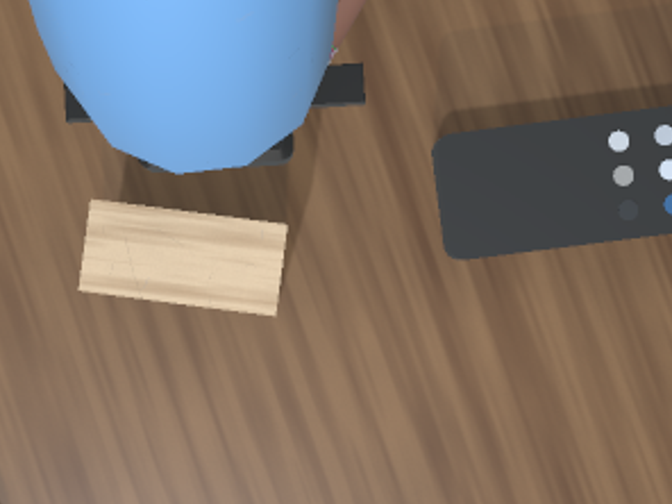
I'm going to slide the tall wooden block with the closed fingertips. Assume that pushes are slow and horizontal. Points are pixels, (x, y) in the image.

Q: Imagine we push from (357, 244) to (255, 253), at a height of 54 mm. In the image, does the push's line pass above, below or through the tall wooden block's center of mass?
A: Through it

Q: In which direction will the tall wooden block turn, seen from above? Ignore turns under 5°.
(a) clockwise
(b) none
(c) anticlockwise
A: b
